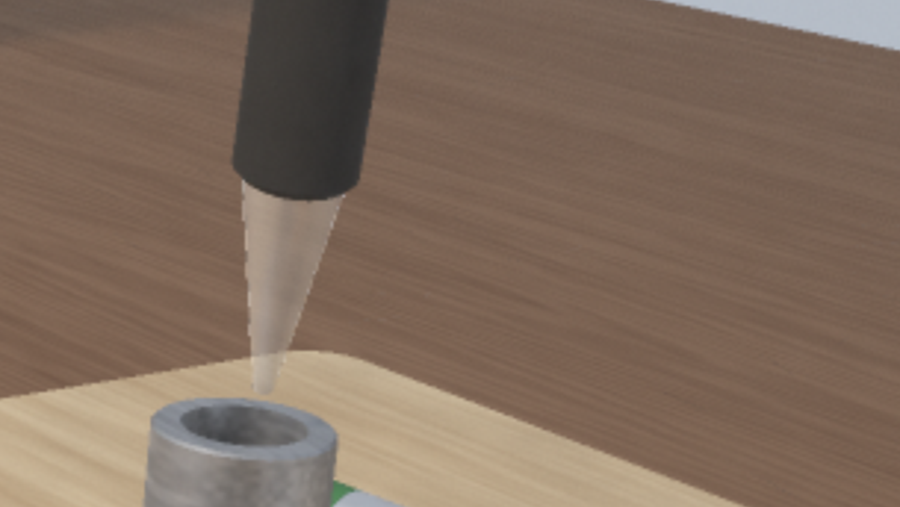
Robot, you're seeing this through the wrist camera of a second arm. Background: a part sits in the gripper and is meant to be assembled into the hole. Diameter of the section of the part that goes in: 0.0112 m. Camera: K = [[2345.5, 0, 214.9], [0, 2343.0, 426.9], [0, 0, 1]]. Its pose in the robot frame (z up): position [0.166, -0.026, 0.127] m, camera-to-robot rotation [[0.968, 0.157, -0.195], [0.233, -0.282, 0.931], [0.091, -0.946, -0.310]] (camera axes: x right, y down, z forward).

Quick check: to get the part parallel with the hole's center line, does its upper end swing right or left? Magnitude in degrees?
Left, 2°

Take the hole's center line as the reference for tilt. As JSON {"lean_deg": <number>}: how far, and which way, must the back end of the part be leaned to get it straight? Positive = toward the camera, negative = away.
{"lean_deg": -12}

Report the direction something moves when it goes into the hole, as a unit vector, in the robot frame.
[0.00, 0.00, -1.00]

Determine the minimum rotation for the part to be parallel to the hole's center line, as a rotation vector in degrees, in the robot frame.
[-11, -4, 0]

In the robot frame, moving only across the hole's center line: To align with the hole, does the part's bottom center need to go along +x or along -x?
-x

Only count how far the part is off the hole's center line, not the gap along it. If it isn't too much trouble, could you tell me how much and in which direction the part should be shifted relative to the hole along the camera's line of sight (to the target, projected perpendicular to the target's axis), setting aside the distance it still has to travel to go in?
2 mm away from the camera

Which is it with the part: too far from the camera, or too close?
Too close to the camera, 2 mm.

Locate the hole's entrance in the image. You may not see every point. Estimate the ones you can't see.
x=244, y=425

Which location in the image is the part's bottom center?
x=262, y=389

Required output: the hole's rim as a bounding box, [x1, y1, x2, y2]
[180, 405, 308, 446]

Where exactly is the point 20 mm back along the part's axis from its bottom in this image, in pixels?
x=287, y=226

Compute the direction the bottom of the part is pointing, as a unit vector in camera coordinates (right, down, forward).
[-0.12, 0.86, 0.50]

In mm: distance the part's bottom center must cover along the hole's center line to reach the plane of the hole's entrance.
5 mm

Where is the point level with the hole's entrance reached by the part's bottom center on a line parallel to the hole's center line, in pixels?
x=258, y=432

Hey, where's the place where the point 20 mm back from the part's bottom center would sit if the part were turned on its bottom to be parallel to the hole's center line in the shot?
x=280, y=213

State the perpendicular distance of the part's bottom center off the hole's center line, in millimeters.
2 mm
